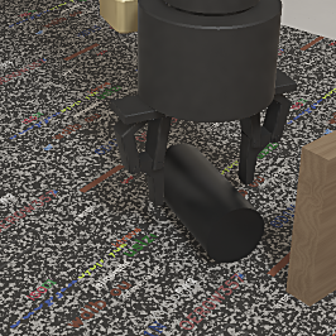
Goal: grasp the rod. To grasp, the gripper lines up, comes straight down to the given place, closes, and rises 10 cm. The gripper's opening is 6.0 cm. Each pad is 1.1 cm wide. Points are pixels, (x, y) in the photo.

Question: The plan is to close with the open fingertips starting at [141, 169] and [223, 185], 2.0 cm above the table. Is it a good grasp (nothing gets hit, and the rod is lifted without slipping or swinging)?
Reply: No.
